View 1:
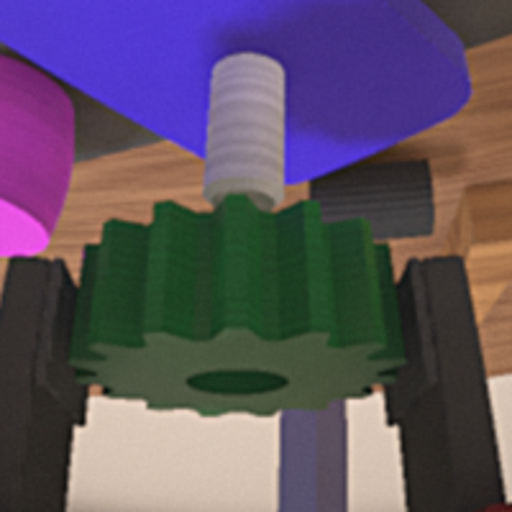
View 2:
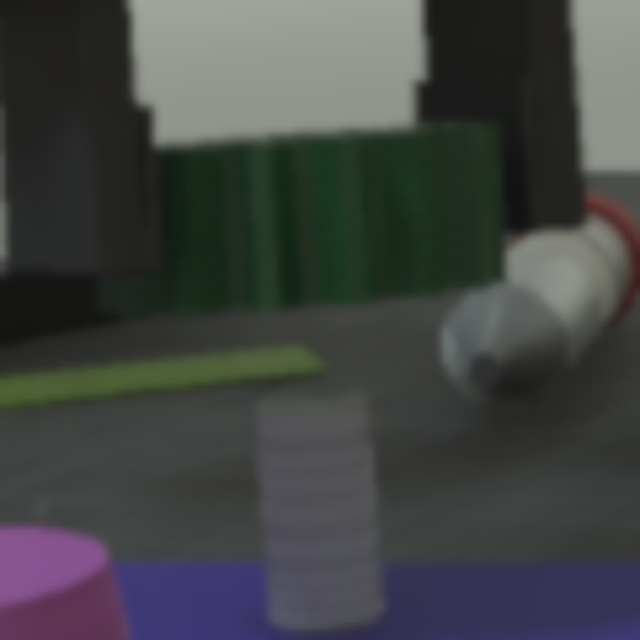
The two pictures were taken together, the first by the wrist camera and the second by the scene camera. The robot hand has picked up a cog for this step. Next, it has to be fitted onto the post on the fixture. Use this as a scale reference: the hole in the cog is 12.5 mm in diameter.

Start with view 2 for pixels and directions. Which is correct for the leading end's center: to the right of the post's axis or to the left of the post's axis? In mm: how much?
0.0 mm
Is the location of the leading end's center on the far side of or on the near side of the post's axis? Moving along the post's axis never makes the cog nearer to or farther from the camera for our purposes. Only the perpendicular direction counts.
Near side
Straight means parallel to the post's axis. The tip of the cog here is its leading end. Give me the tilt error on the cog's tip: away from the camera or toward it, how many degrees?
Toward the camera, 5°
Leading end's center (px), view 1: (237, 271)
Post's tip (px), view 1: (243, 203)
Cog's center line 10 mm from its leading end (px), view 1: (237, 340)
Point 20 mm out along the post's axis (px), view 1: (236, 341)
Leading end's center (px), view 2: (304, 295)
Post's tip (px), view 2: (311, 392)
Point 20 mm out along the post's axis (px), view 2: (297, 193)
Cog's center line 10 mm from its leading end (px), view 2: (298, 194)
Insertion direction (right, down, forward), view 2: [0.07, 1.00, 0.01]
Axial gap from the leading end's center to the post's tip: 9.9 mm
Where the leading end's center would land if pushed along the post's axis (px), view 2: (311, 394)
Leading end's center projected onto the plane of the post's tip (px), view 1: (240, 206)
